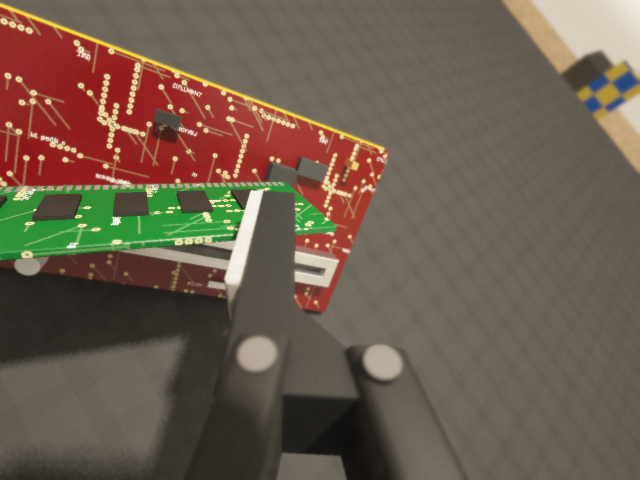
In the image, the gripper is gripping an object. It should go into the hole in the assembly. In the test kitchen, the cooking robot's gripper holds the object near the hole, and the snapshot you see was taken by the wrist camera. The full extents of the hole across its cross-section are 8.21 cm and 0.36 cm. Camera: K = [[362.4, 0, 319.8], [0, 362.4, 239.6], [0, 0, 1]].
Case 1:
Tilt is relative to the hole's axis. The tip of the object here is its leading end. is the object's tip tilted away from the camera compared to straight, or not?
no

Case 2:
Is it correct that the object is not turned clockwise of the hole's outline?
Yes

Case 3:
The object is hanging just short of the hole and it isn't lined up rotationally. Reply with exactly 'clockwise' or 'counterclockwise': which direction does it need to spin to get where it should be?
clockwise

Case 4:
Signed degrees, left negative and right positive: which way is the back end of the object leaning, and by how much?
+7°

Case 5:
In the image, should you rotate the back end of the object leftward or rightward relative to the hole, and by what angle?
Leftward, 7°

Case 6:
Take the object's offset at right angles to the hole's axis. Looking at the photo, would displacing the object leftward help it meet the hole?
No

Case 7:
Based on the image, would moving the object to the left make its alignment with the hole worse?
Yes

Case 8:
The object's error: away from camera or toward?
Toward the camera.

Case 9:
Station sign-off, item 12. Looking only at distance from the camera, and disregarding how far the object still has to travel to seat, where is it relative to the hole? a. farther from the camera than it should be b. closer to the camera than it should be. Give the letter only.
b

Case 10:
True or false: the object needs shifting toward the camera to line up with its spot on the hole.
False
